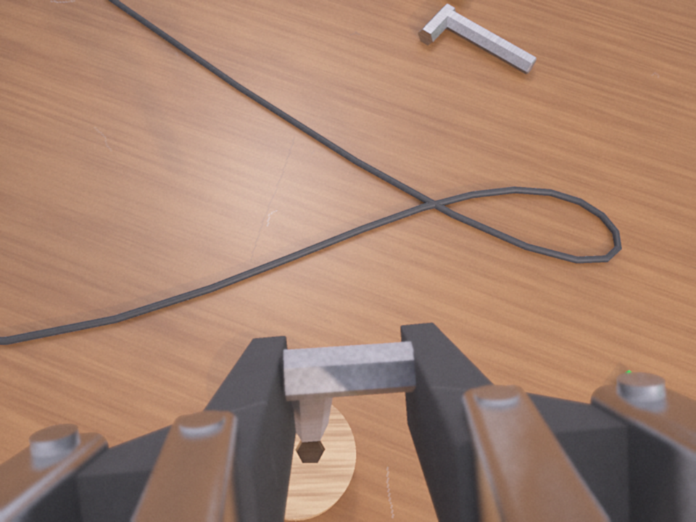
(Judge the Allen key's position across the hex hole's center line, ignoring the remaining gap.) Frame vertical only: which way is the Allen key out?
Toward the bottom
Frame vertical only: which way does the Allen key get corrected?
Toward the top
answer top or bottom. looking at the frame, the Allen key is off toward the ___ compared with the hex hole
bottom
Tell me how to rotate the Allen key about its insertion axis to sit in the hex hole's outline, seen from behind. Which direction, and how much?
Clockwise, 4 degrees
